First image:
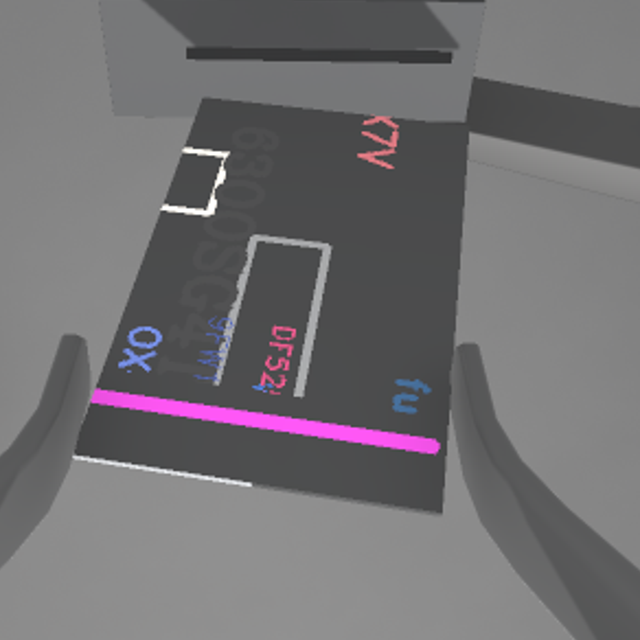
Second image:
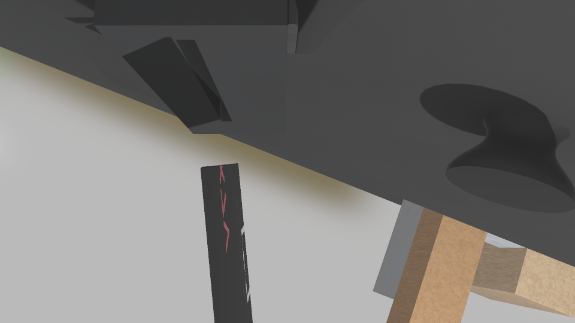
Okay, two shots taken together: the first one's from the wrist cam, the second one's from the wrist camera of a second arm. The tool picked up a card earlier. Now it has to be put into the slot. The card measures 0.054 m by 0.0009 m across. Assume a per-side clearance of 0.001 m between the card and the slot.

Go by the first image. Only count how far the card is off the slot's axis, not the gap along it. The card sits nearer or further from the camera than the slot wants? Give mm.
Further, 3.6 mm.

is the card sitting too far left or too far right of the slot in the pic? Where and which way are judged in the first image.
too far right

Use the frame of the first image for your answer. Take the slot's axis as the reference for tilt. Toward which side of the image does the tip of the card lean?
Right

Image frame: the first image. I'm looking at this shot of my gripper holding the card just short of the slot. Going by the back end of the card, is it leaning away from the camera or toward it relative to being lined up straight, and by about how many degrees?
Away from the camera, 5°

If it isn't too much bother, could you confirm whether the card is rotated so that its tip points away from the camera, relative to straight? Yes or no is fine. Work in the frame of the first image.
No
